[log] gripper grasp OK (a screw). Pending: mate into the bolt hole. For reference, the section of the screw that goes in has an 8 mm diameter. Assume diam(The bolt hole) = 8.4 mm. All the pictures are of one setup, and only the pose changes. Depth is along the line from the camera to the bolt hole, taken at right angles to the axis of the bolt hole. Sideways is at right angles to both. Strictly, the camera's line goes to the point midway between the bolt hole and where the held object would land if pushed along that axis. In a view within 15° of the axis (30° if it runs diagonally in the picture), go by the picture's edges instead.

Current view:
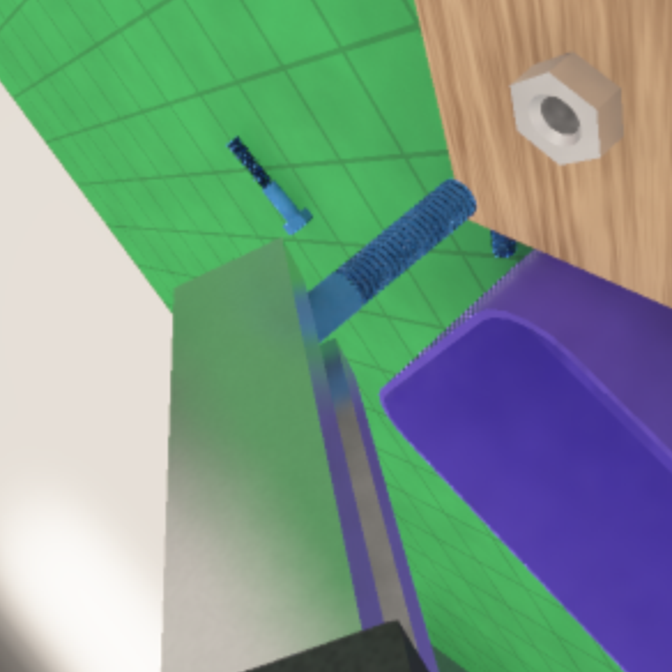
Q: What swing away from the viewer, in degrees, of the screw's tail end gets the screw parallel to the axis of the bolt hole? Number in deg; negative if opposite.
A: 1

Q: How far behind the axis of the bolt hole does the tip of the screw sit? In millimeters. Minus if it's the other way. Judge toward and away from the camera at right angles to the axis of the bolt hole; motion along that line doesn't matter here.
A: -2.0

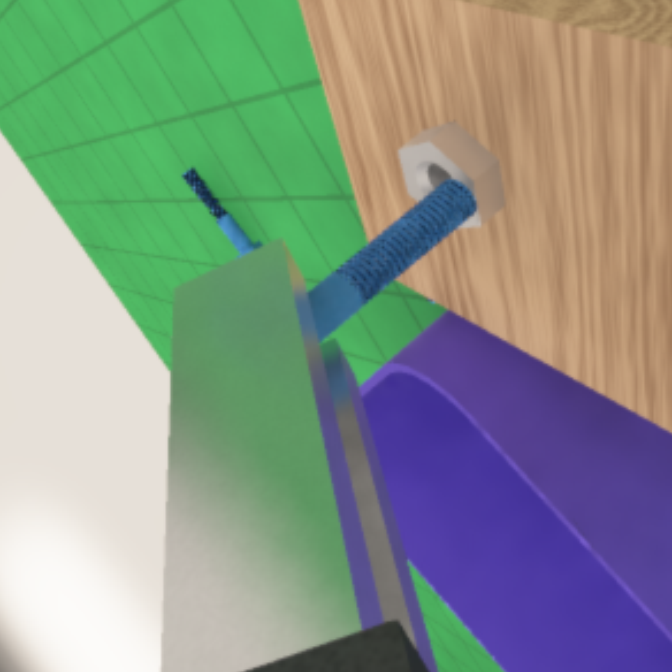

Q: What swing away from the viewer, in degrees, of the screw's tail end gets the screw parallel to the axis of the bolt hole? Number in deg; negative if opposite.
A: 0

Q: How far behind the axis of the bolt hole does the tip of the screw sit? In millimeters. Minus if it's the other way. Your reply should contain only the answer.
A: -8.0

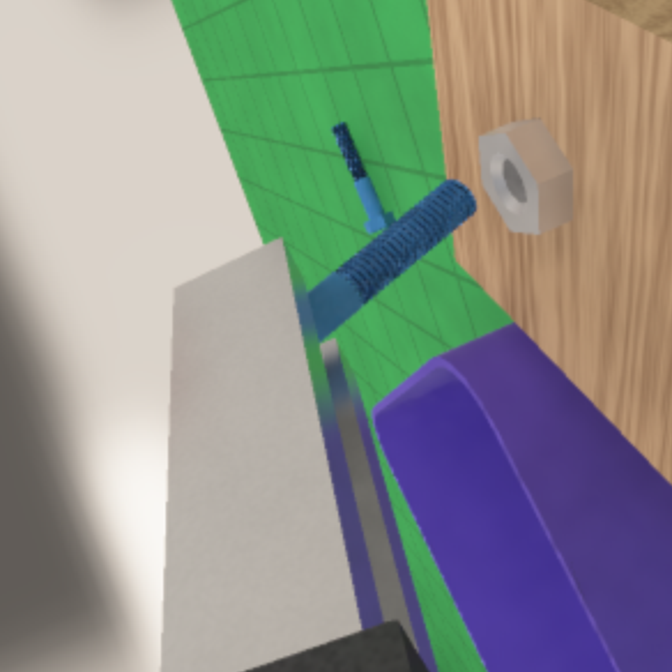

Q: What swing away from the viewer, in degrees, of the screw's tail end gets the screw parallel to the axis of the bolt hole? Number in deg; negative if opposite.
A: 11

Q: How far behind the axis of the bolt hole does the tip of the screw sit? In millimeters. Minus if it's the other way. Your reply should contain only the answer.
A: 1.0

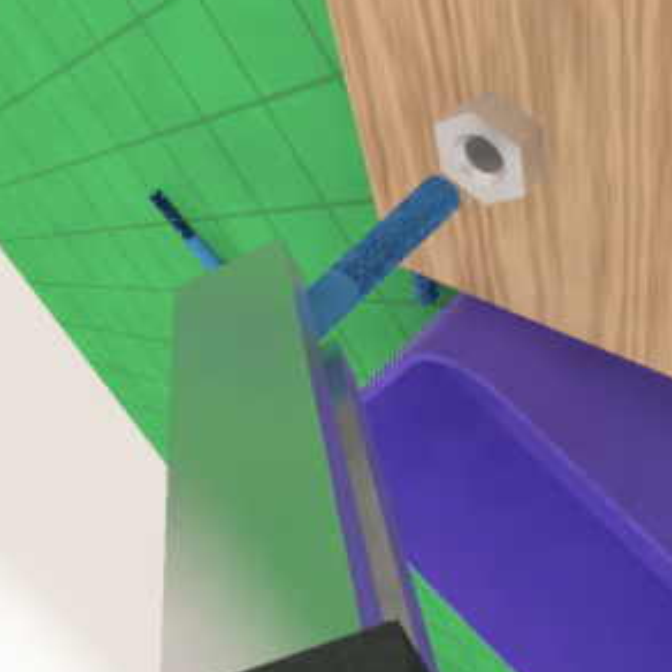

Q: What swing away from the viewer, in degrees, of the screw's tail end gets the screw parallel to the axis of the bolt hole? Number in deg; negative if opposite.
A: 0

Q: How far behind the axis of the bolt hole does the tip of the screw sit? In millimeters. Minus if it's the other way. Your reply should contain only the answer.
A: 0.0

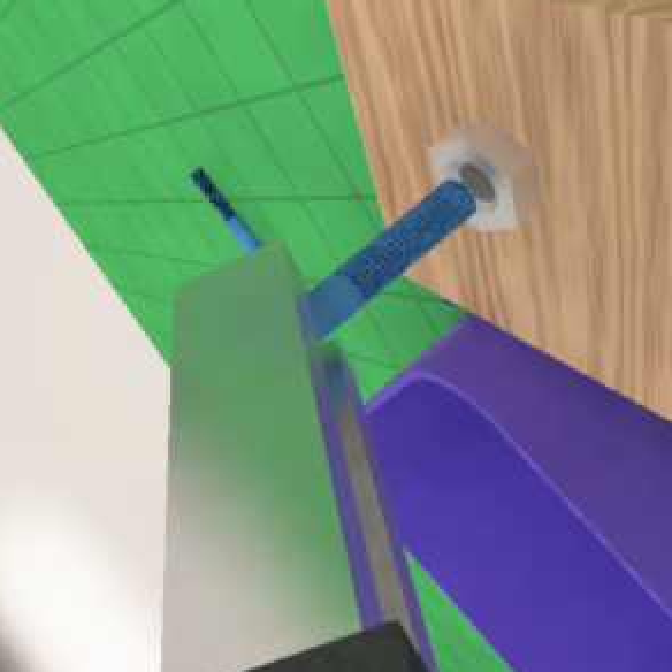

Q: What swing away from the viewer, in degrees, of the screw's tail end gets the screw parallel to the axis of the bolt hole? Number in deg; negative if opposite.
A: 0

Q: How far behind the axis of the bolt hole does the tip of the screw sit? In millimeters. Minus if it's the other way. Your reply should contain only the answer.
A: 0.0

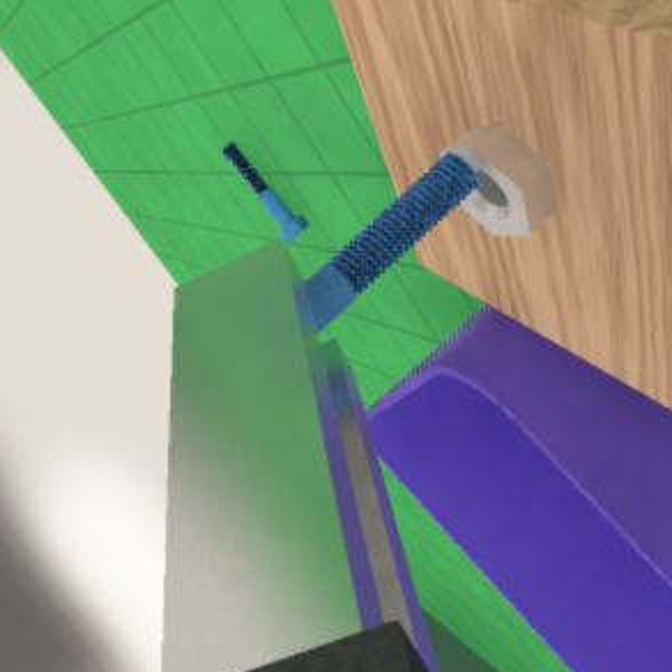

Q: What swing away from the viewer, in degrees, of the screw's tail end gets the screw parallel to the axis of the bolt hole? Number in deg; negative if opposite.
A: -7

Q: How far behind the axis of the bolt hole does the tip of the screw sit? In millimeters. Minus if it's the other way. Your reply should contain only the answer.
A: -6.3

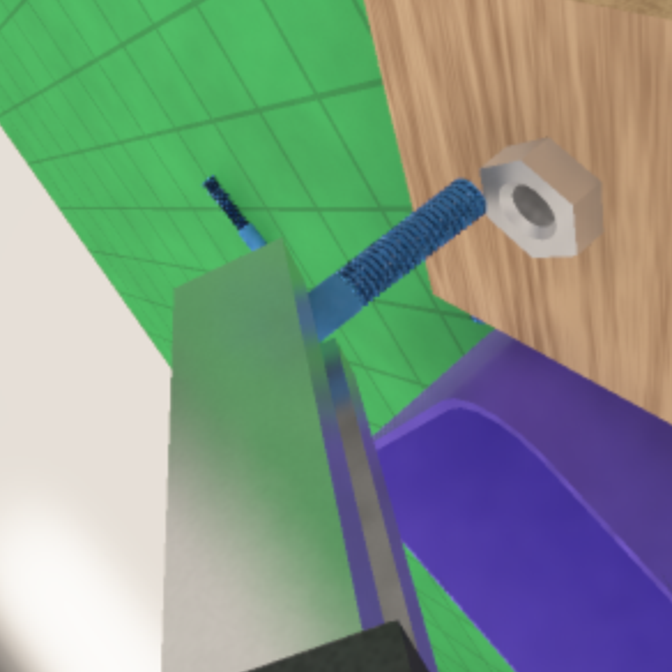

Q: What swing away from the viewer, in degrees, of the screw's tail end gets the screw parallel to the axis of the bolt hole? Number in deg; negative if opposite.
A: -5

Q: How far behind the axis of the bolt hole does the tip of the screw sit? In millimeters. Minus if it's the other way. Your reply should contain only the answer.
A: 6.0

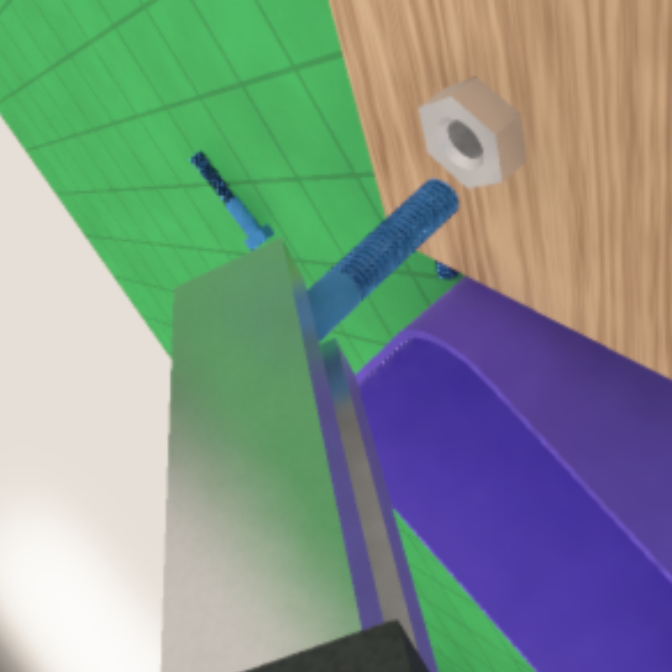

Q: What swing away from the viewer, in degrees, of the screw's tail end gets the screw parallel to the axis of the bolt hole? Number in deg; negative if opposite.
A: 7

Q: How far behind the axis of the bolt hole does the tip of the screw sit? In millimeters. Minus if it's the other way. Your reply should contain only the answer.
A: -1.0
